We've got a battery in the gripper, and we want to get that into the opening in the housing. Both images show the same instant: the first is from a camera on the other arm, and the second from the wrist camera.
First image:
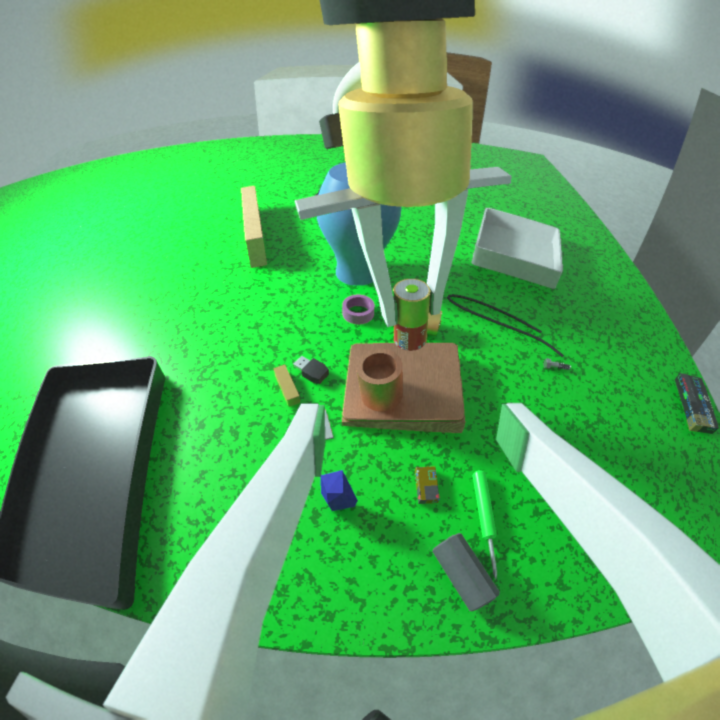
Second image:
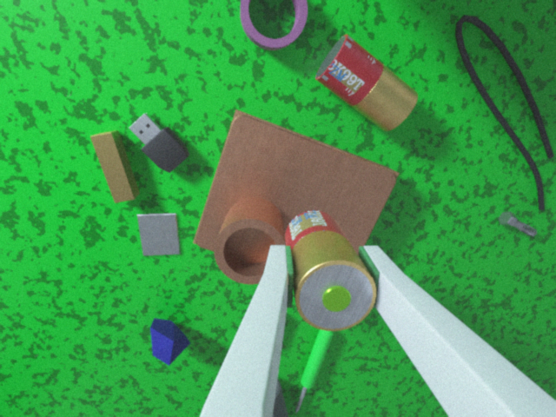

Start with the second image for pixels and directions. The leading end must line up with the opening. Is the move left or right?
Left
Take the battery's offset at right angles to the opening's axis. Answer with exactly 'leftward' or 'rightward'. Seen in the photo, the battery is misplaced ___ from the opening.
rightward
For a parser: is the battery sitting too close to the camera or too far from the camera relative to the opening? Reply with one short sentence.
It is too close to the camera.
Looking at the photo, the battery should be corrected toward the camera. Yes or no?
No
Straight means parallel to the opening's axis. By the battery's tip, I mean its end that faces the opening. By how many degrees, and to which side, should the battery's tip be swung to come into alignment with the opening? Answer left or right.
2 degrees, right
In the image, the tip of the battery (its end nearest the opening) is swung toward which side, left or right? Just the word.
left
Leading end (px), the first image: [410, 339]
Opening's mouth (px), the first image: [379, 365]
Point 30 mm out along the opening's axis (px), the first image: [376, 338]
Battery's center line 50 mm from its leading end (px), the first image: [412, 289]
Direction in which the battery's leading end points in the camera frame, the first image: [0.06, 0.66, 0.75]
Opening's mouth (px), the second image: [250, 252]
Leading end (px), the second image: [312, 236]
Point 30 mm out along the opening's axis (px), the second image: [245, 285]
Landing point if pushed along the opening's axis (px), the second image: [311, 230]
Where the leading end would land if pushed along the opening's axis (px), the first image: [410, 345]
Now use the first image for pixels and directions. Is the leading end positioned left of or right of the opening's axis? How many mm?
Right, 25.0 mm
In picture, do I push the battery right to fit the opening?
No
